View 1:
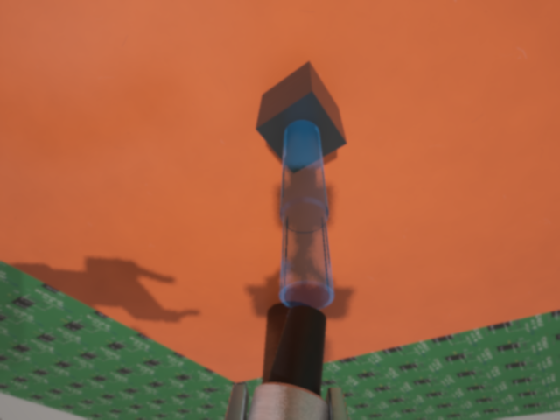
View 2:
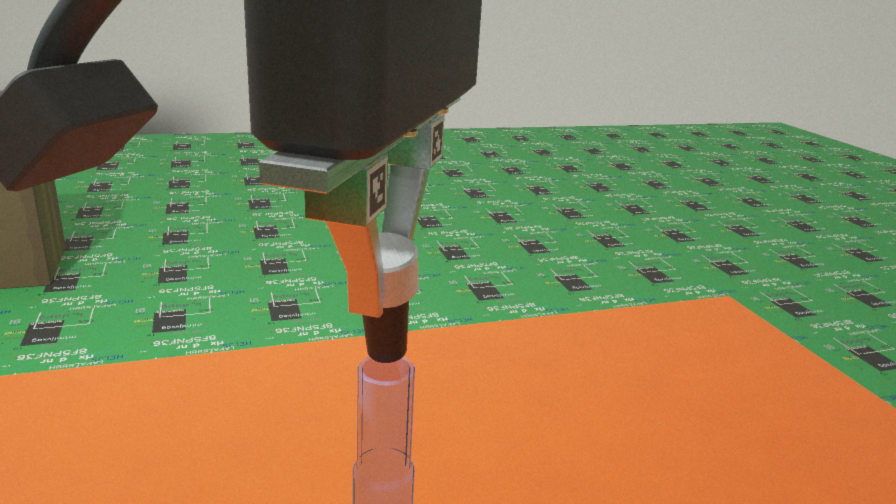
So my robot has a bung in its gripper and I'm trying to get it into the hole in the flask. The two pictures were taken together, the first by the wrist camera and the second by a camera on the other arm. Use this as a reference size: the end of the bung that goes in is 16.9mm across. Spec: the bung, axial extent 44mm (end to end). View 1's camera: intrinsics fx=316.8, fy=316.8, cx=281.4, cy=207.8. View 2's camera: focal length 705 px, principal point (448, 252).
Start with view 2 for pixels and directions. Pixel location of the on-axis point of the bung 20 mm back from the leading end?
(385, 306)

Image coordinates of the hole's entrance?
(386, 368)

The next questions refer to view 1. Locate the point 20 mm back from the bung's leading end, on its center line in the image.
(296, 371)

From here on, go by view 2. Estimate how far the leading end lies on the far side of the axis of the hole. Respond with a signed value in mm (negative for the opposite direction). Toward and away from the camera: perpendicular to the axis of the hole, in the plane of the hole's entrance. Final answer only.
-0.1

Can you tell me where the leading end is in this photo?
(387, 349)

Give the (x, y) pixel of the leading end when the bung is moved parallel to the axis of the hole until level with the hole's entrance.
(386, 368)

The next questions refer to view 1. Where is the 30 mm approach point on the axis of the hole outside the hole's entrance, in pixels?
(309, 378)

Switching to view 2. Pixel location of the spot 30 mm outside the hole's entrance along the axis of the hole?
(388, 295)

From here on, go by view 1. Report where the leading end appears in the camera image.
(307, 316)

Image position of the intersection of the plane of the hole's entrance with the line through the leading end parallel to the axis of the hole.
(306, 297)

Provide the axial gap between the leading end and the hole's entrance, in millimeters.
8.0

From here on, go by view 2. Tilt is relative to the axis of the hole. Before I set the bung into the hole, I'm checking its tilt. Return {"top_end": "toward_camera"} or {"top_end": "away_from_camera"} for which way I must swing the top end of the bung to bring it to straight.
{"top_end": "away_from_camera"}

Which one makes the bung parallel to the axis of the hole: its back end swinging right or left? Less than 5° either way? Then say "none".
none

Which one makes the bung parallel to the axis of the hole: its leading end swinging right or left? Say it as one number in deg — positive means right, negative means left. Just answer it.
-3

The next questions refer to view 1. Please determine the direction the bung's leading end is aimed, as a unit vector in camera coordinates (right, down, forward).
[0.23, -0.66, 0.72]

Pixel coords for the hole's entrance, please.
(306, 297)

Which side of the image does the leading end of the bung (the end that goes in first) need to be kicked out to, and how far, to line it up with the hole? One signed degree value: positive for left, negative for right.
11°

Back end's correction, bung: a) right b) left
a
